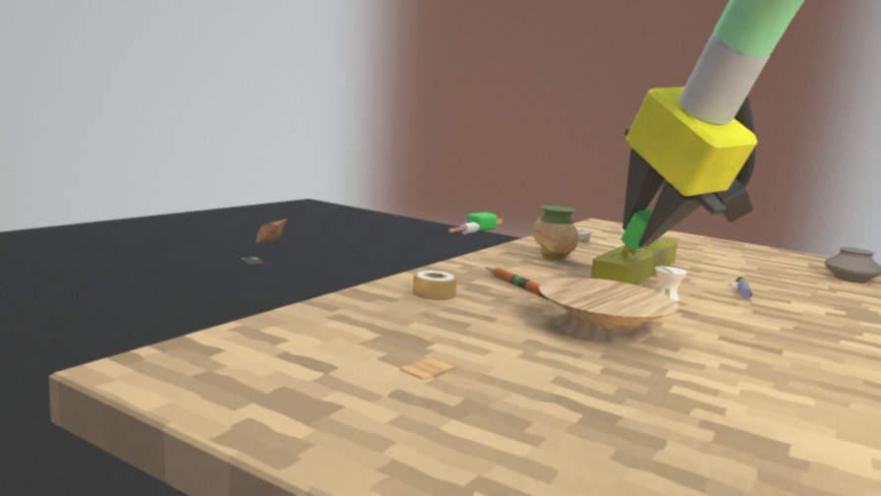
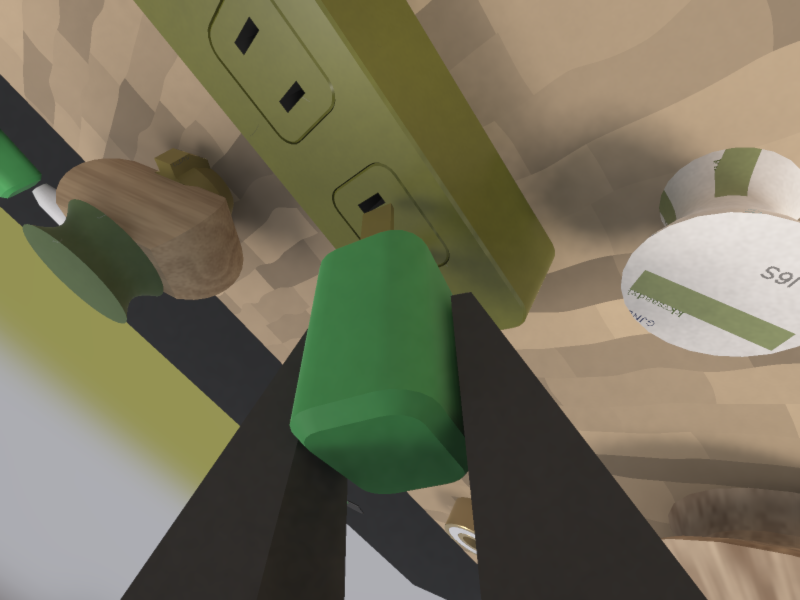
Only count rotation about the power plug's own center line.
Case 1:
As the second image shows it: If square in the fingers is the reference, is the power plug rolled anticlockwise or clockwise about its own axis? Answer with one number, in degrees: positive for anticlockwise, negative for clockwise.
9
